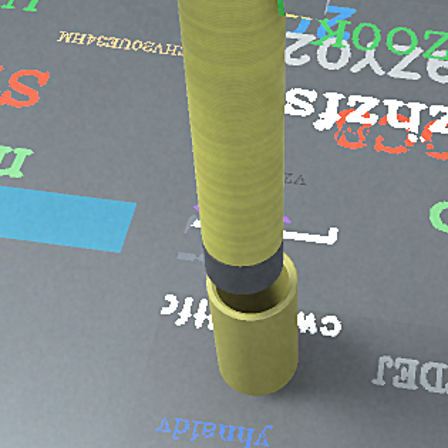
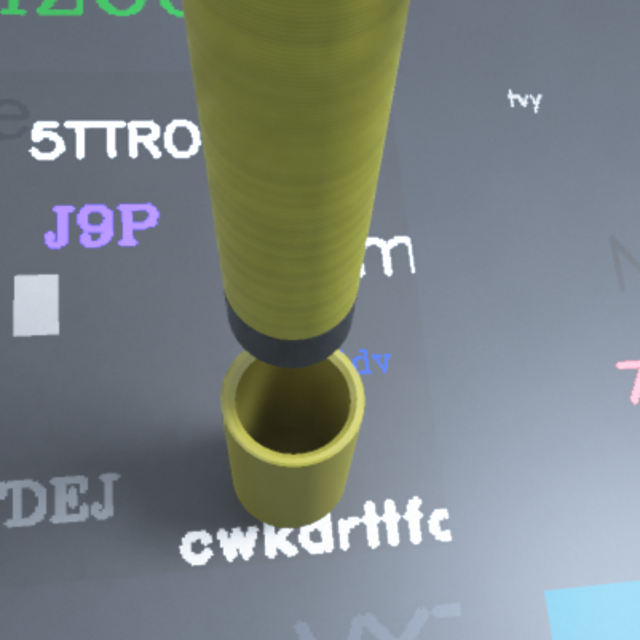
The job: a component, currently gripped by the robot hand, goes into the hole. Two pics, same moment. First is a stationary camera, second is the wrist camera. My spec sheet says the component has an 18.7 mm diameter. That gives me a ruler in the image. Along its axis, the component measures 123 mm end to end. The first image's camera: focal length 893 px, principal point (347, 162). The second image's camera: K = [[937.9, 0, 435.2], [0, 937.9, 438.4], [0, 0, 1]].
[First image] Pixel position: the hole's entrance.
(252, 279)
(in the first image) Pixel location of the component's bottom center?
(244, 264)
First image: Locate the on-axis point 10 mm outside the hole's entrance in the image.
(250, 258)
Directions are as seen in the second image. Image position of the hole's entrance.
(293, 397)
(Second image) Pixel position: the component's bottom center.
(290, 312)
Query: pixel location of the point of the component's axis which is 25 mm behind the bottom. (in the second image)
(292, 233)
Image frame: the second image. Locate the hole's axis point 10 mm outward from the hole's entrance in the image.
(294, 375)
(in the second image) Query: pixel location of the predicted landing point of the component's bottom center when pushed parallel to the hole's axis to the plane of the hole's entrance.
(289, 359)
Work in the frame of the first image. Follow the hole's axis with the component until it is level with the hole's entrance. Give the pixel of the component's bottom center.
(247, 302)
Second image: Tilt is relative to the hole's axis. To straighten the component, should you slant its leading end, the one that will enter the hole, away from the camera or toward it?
toward
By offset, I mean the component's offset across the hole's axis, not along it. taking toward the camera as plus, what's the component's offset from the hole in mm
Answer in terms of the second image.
-6.9 mm
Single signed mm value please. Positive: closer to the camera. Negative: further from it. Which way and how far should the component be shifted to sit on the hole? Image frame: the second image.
6.9
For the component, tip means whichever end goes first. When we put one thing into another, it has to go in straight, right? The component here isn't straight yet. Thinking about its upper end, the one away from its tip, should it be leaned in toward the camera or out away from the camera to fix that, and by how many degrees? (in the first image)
In toward the camera, 3 degrees.
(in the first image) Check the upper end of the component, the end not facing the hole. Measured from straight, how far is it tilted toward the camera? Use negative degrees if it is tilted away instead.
-3°
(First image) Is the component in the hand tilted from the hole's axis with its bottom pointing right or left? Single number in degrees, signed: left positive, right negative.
1
